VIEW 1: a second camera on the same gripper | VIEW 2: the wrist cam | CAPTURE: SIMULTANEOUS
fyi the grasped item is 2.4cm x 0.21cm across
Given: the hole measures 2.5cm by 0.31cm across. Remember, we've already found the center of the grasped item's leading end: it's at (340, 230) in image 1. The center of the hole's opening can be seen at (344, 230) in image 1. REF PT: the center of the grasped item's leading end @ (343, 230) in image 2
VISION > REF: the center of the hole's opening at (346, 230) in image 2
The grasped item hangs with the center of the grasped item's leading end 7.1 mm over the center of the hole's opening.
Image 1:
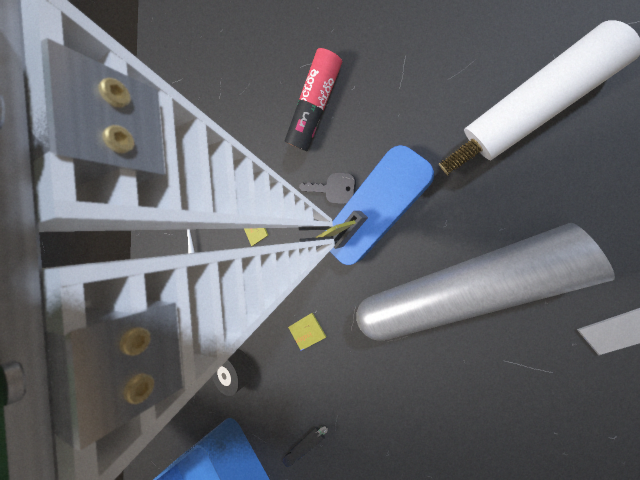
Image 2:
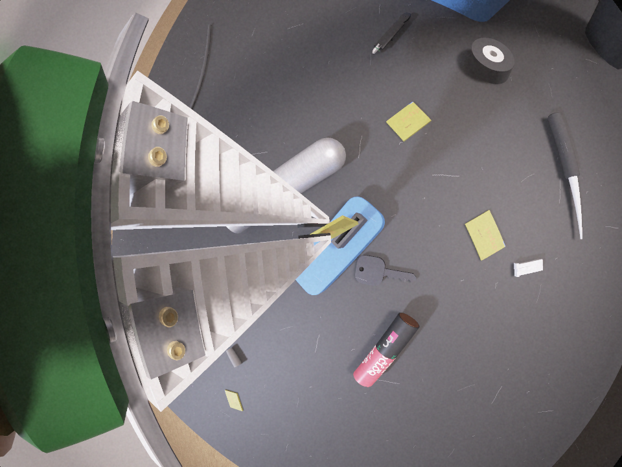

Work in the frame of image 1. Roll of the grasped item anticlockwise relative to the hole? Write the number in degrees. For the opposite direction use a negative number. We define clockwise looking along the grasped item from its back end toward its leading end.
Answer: -19

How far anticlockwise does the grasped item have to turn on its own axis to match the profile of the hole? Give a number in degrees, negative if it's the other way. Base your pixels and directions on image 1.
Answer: 19

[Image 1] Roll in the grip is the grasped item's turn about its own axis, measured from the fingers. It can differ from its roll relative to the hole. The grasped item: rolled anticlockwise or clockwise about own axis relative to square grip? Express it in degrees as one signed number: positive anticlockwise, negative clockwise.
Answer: 23

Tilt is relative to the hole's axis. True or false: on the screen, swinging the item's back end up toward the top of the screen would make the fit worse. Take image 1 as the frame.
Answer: False

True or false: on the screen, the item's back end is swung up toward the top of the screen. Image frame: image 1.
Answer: False

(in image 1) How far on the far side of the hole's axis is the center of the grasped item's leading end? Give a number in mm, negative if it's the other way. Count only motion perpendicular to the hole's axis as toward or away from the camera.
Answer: -0.3
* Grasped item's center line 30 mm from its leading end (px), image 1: (321, 236)
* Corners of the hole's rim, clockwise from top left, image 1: (353, 215), (357, 218), (335, 244), (332, 241)
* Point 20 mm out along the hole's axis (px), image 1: (332, 231)
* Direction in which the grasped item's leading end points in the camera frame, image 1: [0.48, -0.14, 0.86]
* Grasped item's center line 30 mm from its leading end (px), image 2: (327, 226)
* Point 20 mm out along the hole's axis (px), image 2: (338, 230)
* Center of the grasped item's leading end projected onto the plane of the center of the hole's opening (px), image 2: (346, 231)
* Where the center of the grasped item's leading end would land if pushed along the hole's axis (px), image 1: (344, 229)
